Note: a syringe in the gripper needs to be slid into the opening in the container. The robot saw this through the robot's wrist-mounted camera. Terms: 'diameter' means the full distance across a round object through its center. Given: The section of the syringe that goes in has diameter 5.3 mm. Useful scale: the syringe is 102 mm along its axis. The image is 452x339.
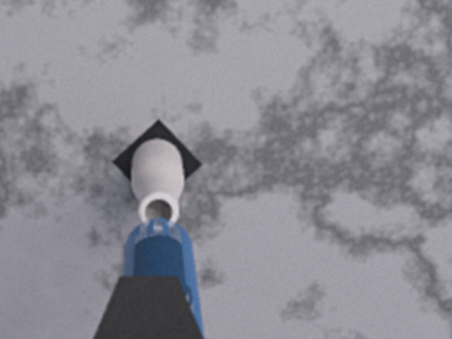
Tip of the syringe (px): [158, 226]
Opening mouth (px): [158, 212]
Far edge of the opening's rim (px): [159, 225]
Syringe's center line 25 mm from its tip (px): [159, 271]
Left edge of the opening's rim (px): [144, 212]
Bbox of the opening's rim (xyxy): [144, 199, 172, 225]
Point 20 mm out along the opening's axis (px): [159, 243]
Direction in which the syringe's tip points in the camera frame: [0.00, -0.32, 0.95]
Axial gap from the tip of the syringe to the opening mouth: 9.4 mm
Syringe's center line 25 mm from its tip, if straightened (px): [159, 270]
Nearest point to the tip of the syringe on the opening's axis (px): [159, 226]
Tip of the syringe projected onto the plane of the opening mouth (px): [157, 213]
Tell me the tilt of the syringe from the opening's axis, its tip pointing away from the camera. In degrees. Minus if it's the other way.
0
